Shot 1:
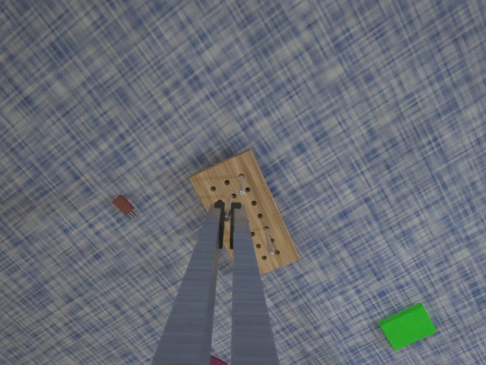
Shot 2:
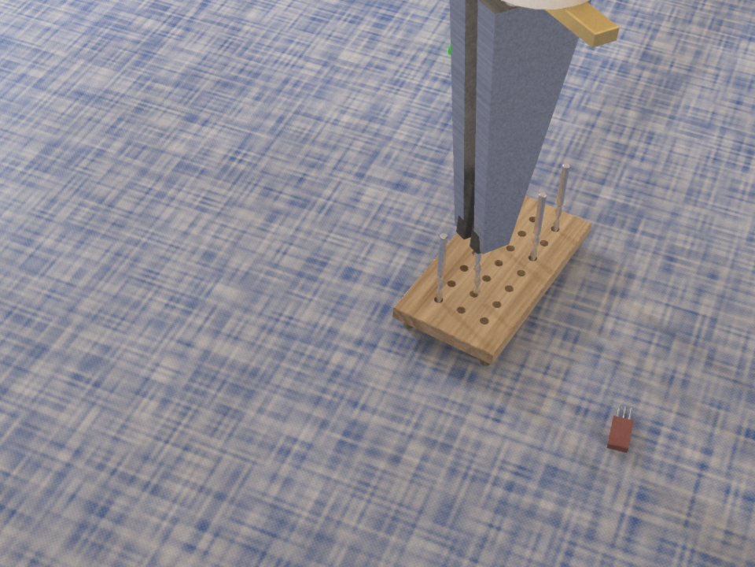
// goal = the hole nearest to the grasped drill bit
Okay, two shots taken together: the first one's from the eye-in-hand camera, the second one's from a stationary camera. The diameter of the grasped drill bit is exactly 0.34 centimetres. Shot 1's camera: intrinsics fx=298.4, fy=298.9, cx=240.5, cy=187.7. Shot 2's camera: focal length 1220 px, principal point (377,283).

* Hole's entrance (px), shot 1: (233,196)
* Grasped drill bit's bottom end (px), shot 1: (231,197)
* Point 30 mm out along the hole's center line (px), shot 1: (232,210)
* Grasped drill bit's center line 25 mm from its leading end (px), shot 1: (229,206)
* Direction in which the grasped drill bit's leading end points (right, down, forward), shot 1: [0.02, -0.21, 0.98]
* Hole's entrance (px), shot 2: (474,294)
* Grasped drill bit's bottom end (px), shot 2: (476,292)
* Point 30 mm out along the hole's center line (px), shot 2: (479,246)
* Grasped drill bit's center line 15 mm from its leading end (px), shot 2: (477,270)
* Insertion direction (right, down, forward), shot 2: [-0.02, 0.69, 0.72]
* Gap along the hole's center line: 2.9 mm
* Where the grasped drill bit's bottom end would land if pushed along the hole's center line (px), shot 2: (476,296)
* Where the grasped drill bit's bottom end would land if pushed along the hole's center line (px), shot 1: (231,195)

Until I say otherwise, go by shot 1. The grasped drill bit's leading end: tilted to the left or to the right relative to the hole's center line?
Right

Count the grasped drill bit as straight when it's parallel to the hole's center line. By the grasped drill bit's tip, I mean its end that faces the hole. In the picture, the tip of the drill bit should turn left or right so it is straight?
left

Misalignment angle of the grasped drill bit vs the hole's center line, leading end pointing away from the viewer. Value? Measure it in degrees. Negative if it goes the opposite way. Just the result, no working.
6

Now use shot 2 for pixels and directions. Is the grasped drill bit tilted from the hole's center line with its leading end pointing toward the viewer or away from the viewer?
Away
